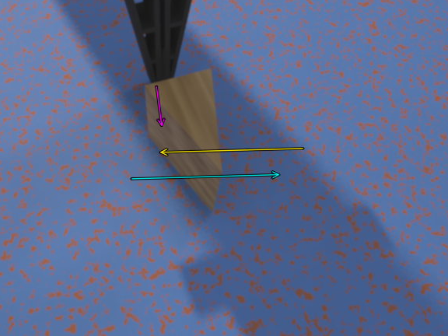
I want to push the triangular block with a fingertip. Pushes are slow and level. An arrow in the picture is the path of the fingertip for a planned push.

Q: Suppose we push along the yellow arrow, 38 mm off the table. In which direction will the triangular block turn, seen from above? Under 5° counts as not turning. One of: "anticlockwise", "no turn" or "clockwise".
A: clockwise
